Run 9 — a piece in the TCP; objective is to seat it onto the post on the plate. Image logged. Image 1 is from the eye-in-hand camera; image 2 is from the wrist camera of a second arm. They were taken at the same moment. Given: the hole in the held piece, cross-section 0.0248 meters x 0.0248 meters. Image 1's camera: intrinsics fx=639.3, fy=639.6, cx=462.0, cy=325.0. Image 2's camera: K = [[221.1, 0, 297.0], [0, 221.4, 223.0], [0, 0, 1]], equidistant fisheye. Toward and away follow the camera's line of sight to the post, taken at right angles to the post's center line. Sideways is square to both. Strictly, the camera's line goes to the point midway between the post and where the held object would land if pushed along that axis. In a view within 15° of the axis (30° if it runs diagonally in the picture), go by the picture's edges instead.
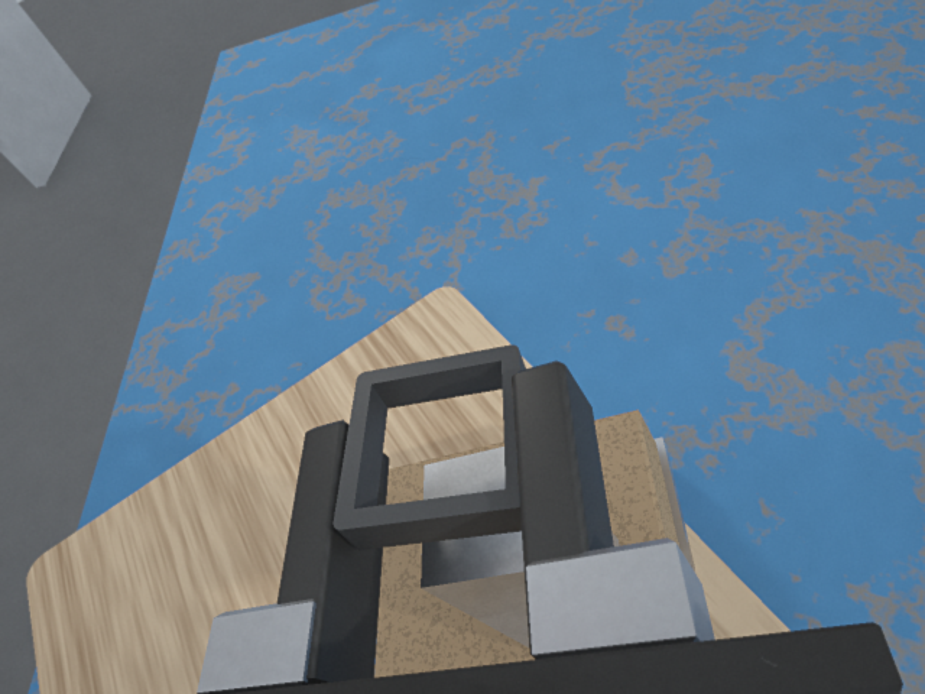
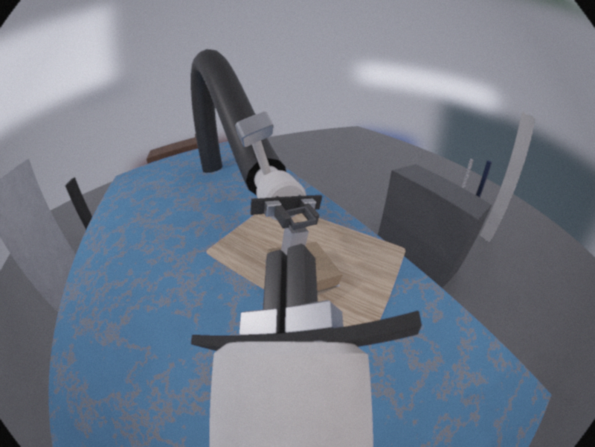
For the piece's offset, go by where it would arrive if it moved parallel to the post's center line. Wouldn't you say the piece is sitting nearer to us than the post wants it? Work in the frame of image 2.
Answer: Yes
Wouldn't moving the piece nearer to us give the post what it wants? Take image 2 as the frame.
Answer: No
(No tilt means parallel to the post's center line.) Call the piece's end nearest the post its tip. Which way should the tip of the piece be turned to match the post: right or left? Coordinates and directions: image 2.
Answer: Left
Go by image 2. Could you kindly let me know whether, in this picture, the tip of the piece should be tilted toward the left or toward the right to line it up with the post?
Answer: The tip should be tilted toward the left.
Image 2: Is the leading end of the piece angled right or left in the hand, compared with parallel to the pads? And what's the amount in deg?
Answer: Can't tell exactly from this view: somewhere between 12.0° left and 29.0° right. A closer look or another angle would help.
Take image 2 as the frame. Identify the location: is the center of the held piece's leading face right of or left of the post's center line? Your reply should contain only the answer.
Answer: Right
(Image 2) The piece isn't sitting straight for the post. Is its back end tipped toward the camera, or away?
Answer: Toward
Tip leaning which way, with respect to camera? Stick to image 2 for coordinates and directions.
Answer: Away from the camera.
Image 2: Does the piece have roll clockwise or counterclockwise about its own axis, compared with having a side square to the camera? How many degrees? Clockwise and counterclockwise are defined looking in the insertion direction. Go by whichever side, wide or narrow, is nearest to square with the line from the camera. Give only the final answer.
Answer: 26.7° counterclockwise
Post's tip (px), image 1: x=479, y=511
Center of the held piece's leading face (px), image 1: x=446, y=455
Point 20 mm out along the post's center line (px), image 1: x=428, y=469
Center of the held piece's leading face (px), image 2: x=299, y=220
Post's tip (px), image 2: x=296, y=227
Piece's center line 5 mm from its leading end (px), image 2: x=300, y=217
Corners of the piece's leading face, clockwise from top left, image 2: x=284, y=215, x=305, y=211, x=316, y=224, x=293, y=230
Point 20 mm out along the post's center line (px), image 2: x=299, y=214
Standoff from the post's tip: 14.3 mm
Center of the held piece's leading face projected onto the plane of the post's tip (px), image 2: x=298, y=229
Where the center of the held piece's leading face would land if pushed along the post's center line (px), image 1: x=480, y=486
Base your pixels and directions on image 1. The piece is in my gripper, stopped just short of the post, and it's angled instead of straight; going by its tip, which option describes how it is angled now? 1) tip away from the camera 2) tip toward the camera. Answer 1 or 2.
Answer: 1
